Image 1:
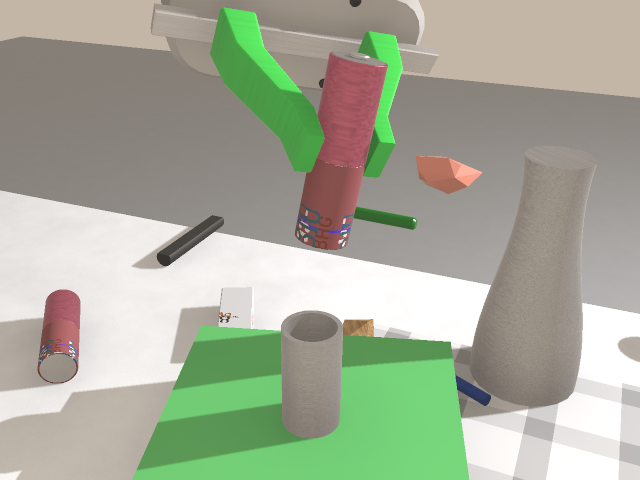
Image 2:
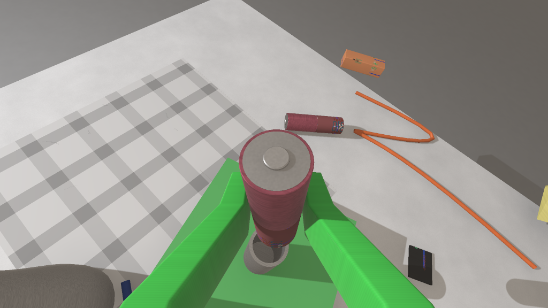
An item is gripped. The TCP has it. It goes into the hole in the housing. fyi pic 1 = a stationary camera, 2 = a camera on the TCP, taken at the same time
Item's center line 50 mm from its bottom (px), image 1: (347, 113)
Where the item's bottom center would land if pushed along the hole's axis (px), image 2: (264, 242)
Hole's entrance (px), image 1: (312, 327)
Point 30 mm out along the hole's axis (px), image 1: (312, 263)
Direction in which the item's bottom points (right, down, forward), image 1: [-0.19, 0.90, 0.39]
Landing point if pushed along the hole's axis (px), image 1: (319, 327)
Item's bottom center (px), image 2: (276, 226)

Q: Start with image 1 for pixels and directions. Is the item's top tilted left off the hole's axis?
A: No

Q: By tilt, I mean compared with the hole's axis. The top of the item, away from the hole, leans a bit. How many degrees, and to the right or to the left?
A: 10° to the right
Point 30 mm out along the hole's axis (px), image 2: (277, 234)

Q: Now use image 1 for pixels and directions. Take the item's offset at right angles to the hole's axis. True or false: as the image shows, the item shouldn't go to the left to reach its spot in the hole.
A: False
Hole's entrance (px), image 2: (269, 245)
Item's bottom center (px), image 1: (321, 238)
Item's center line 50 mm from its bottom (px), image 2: (276, 187)

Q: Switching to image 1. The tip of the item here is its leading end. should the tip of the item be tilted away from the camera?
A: yes

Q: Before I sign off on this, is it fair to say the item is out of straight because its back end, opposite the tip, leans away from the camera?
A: Yes
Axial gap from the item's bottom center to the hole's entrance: 41 mm
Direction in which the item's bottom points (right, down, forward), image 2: [0.02, 0.51, 0.86]

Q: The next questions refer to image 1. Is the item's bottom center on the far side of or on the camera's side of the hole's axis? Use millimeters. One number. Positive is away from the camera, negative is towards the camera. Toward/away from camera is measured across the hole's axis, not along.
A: 0

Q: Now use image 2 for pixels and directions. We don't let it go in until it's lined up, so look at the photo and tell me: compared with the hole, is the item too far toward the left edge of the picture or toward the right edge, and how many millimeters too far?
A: Toward the left edge, 3 mm

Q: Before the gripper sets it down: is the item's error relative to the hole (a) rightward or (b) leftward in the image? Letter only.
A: b
